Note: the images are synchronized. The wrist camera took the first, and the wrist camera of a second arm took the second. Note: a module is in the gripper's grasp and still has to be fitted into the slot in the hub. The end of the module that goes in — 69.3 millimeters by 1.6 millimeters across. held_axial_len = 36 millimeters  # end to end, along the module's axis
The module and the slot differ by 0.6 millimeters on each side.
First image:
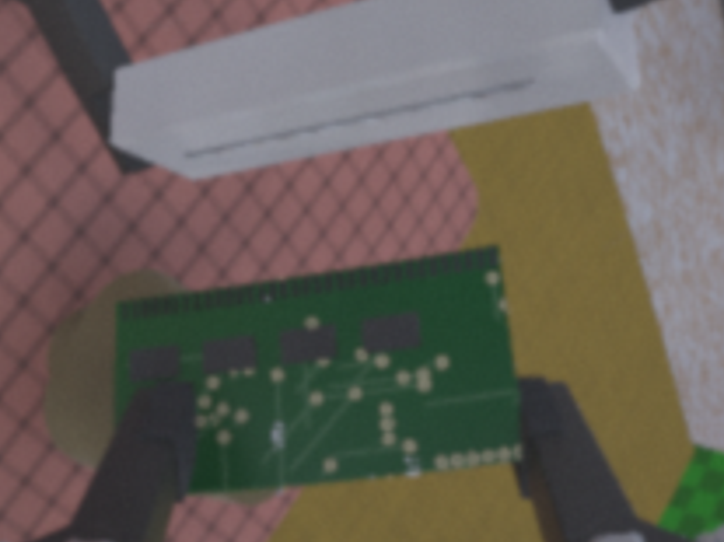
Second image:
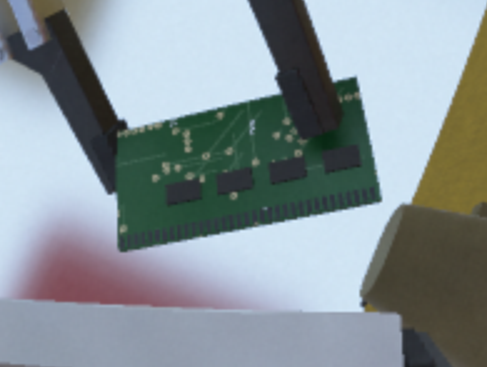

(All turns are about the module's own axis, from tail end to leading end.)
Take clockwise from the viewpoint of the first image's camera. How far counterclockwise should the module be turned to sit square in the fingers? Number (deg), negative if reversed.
-13.7
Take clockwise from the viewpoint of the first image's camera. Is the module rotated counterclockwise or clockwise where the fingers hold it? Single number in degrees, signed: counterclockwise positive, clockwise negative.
13.7
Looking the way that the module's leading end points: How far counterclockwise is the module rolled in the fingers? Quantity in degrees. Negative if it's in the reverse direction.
13.7
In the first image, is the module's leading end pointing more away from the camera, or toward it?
Away
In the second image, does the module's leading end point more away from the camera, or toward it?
Toward
